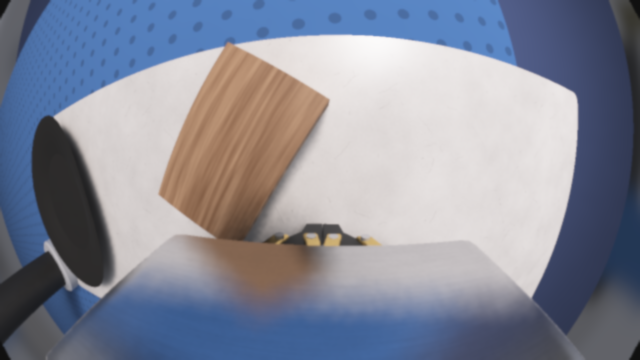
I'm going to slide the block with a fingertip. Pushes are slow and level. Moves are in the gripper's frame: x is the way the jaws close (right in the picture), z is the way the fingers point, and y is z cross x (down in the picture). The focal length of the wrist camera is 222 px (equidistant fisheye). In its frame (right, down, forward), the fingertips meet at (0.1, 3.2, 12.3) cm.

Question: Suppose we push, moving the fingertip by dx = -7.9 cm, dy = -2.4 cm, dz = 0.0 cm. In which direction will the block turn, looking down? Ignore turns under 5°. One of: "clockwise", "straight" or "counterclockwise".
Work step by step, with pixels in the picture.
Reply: The push goes from (322, 236) to (191, 192).
In the picture, it goes mostly left.
The center of mass is at (238, 148). Projected to the push's height, it's at (243, 146).
The push's line passes below the center of mass.
Pushing left, below the center of mass, turns it clockwise.
Answer: clockwise
